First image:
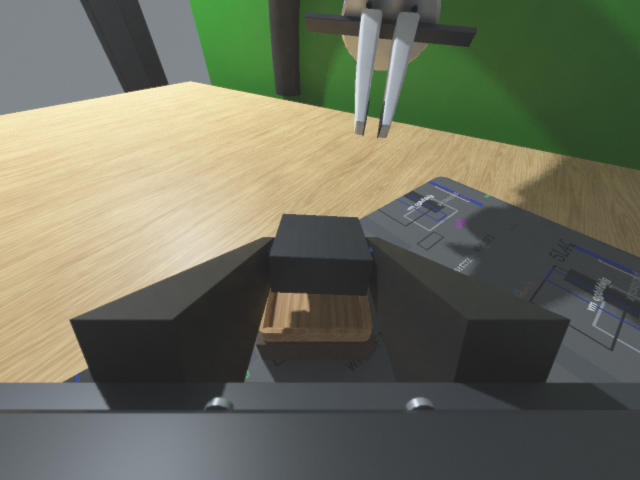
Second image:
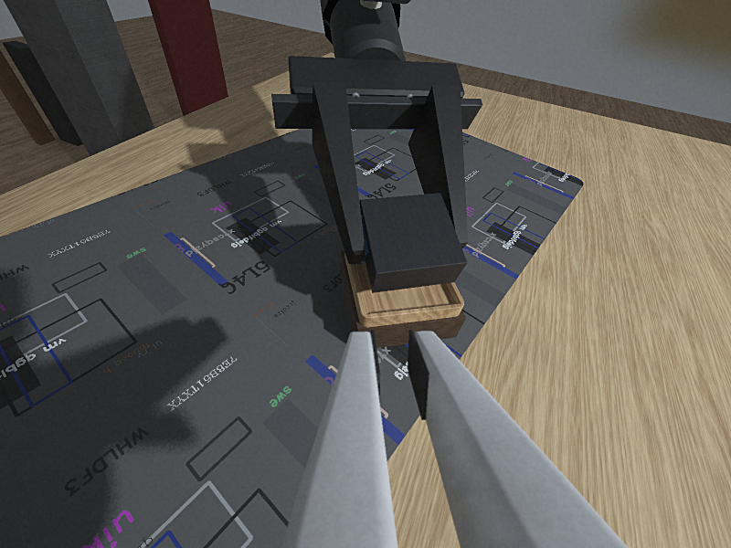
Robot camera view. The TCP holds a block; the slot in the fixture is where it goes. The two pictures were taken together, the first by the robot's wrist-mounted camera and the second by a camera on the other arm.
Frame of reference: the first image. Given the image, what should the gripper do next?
Swing the block's tail end 3° to the left and 13° toward the viewer, pivoting on its lower end. Then push it straight in.
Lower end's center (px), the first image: (318, 266)
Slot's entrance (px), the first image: (316, 285)
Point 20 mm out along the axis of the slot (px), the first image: (315, 264)
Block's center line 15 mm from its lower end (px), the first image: (320, 243)
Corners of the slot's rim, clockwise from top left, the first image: (278, 254), (354, 254), (364, 325), (266, 325)
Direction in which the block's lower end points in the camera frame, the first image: [-0.06, 0.87, 0.50]
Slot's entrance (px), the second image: (401, 272)
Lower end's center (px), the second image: (403, 252)
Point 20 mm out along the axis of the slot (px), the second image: (407, 248)
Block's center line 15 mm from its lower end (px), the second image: (408, 236)
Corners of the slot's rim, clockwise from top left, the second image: (352, 246), (427, 241), (456, 301), (368, 311)
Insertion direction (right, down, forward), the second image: [-0.09, 0.68, 0.73]
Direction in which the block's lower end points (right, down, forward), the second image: [-0.08, 0.49, 0.87]
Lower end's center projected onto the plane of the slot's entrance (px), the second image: (398, 273)
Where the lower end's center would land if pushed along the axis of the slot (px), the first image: (319, 284)
